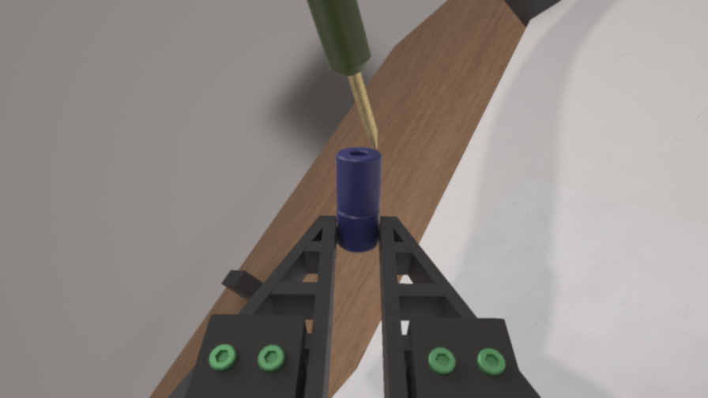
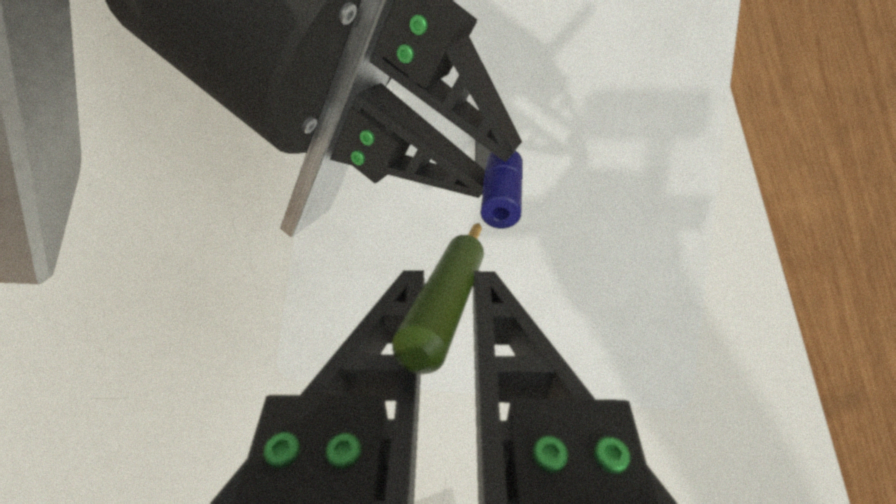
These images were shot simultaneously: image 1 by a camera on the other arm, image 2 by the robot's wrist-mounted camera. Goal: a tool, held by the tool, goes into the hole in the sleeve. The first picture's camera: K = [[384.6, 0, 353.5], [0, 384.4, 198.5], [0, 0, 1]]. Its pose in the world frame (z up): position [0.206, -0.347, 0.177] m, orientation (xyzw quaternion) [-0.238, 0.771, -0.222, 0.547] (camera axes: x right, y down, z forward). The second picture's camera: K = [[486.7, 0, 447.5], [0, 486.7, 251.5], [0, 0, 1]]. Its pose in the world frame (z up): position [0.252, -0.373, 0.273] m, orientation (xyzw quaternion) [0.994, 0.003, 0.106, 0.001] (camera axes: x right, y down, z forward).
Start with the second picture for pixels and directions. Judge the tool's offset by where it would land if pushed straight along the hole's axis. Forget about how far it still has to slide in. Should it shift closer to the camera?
Yes
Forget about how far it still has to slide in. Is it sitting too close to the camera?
No
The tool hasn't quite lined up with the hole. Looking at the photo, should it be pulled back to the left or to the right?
It should be pulled back to the right.
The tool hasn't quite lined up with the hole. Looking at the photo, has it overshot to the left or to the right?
It has overshot to the left.
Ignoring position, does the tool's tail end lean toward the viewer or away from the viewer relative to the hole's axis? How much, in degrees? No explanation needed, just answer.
22 degrees toward
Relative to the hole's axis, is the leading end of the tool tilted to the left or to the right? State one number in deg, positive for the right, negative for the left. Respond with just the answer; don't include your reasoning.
6
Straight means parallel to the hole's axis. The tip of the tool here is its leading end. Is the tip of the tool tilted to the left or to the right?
The tip is tilted to the right.
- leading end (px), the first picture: [376, 148]
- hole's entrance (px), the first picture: [358, 153]
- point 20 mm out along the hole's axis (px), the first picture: [359, 60]
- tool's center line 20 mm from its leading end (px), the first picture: [349, 59]
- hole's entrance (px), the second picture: [500, 214]
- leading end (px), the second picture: [479, 223]
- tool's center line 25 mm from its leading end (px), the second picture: [461, 261]
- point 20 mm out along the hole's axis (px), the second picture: [496, 271]
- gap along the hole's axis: 2 mm
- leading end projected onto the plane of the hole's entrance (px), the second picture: [479, 217]
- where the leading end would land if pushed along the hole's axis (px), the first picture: [376, 158]
